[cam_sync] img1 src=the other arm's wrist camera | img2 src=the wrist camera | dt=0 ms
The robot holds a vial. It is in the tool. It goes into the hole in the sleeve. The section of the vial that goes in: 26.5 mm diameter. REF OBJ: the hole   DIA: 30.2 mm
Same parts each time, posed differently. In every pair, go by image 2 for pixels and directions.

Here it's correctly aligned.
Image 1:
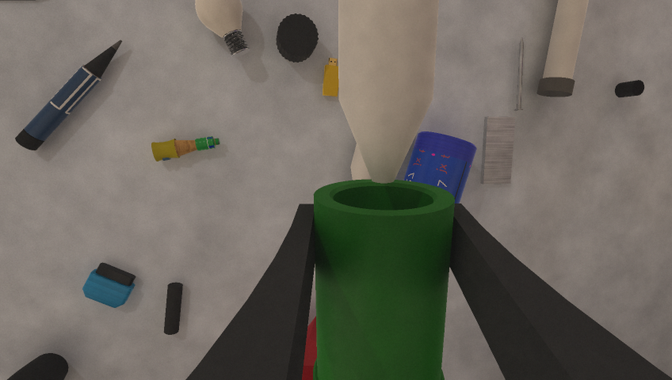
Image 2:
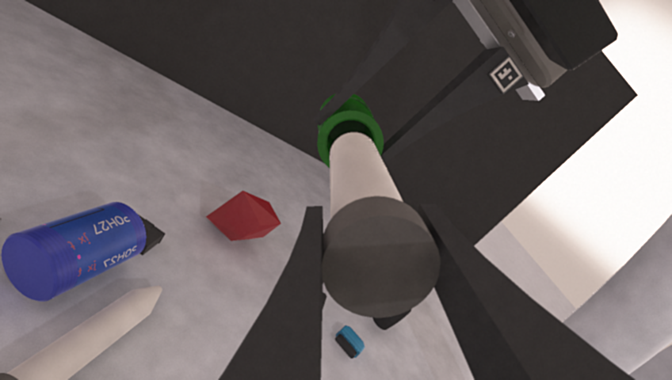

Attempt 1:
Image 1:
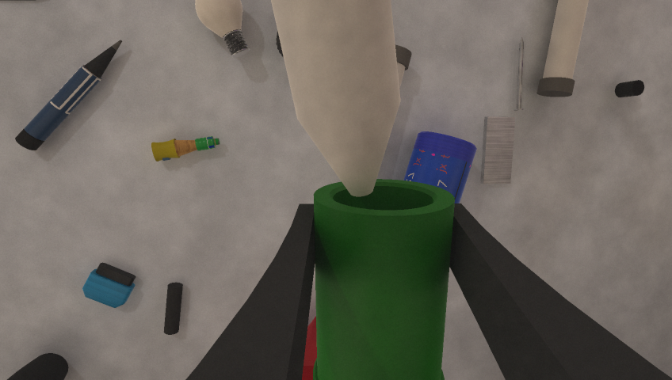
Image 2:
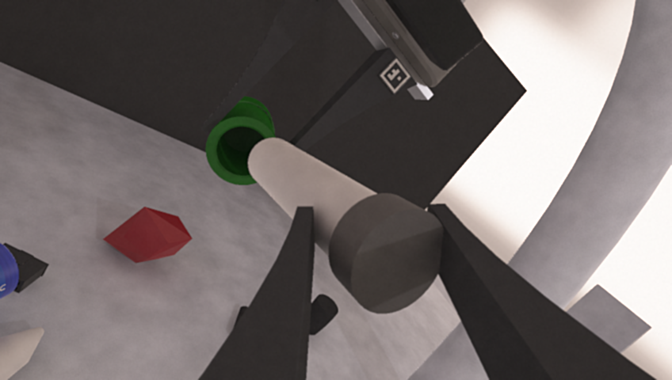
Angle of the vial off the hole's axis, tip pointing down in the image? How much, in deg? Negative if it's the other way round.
0.3
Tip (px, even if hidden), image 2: (260, 152)
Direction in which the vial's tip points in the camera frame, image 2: [-0.45, -0.31, 0.84]
